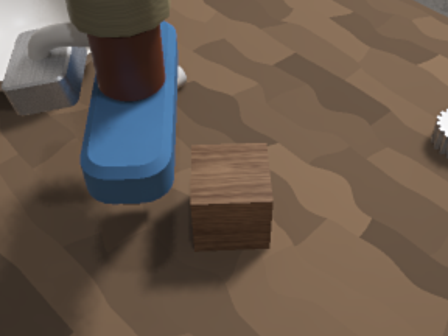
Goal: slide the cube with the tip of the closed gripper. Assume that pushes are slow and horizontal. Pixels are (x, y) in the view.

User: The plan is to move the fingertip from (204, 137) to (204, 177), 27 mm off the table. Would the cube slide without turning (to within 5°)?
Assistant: No

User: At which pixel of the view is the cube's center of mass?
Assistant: (230, 197)

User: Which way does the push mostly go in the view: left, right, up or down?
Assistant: down
